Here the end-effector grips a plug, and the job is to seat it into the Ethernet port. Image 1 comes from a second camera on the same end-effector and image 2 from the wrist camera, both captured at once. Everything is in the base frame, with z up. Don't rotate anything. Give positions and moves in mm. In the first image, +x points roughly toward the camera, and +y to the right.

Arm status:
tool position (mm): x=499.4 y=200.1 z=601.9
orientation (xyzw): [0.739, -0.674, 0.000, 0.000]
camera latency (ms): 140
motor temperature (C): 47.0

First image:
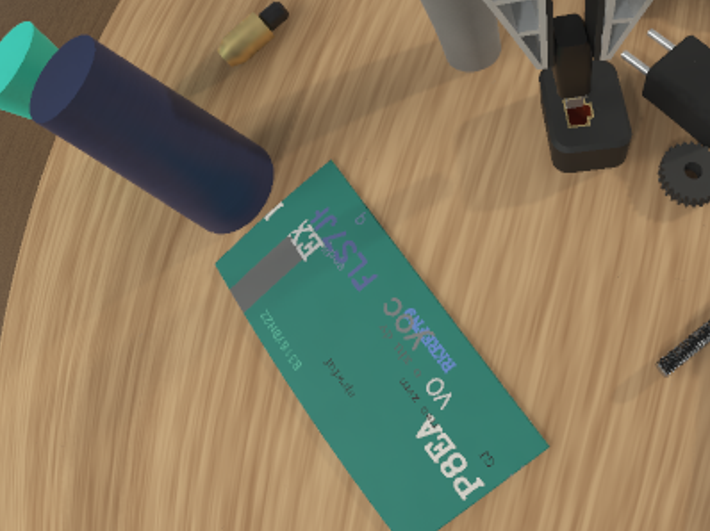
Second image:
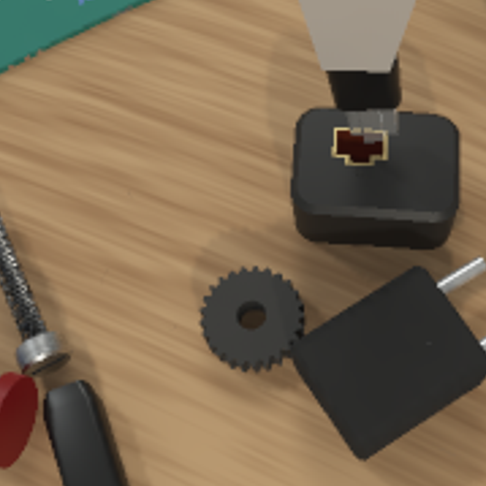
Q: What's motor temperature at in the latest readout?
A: 47.0 C

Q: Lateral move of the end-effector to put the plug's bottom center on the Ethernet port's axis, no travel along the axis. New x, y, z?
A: x=502.8 y=201.5 z=601.9

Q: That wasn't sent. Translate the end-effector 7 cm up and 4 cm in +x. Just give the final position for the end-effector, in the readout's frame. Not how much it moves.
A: x=539.4 y=200.1 z=671.9
